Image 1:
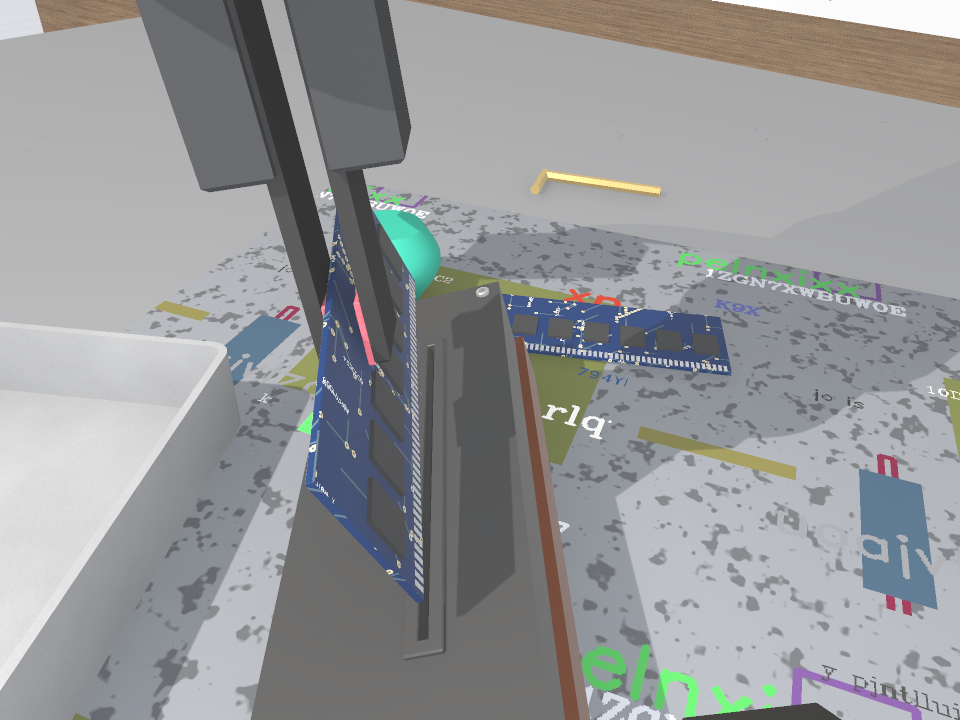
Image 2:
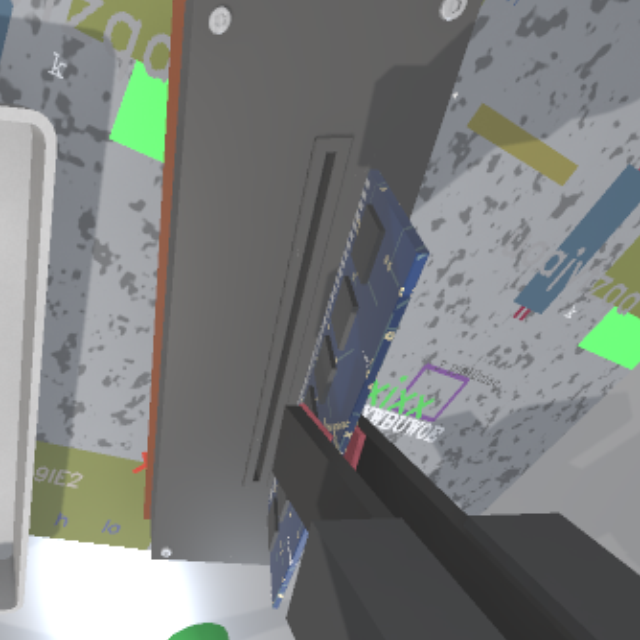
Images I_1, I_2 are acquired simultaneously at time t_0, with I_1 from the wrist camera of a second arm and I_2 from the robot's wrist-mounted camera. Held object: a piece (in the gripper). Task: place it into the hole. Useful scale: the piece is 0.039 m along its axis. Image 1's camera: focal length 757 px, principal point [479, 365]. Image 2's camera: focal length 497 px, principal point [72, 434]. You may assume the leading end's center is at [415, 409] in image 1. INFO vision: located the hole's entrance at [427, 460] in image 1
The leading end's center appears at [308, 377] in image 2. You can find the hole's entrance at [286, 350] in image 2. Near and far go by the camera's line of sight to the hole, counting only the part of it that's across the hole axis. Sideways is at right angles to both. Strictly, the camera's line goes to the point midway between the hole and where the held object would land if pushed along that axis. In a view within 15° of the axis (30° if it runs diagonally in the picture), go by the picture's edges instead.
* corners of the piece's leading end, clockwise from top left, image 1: [410, 288], [415, 286], [424, 588], [416, 590]
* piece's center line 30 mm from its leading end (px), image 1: [353, 319]
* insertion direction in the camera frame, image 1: [0.24, 0.78, 0.58]
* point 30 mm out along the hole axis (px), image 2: [316, 406]
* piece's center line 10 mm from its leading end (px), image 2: [312, 401]
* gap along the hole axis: 16 mm
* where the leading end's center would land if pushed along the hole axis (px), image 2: [293, 349]
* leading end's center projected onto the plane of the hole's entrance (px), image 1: [434, 458]
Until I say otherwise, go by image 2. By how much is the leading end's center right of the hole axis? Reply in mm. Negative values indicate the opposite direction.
+2
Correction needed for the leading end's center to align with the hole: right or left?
left
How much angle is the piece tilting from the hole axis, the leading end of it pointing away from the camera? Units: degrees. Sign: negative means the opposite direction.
-1
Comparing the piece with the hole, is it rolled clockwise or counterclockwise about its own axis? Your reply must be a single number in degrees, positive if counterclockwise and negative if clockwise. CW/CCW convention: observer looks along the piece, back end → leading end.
0
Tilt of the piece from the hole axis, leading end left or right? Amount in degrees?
right, 11 deg
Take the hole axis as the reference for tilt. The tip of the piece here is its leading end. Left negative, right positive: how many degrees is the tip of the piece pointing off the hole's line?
11°
